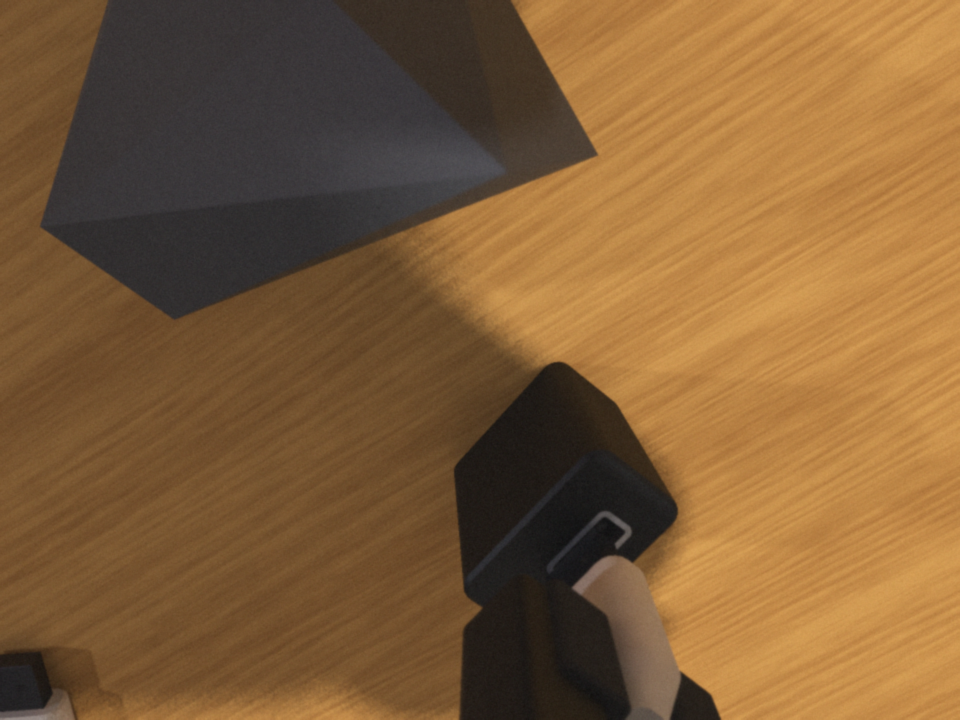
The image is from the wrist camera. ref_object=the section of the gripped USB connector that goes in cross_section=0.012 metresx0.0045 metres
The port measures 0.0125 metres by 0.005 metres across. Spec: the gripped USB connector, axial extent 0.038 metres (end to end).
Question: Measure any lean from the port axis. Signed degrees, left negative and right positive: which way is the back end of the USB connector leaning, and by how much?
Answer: -2.9°
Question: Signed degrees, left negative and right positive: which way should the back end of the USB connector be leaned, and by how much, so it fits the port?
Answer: +2.9°
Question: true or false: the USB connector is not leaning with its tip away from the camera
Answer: false
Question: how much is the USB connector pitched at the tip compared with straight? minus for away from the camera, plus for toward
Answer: -5.5°
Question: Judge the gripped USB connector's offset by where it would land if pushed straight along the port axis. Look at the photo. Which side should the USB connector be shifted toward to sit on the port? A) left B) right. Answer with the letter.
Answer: B
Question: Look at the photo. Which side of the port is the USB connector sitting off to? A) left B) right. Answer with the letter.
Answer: A
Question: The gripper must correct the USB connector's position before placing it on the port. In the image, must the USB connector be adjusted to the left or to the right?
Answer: To the right
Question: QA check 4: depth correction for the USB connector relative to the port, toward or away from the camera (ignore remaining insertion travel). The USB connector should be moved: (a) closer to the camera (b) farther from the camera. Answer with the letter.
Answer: a
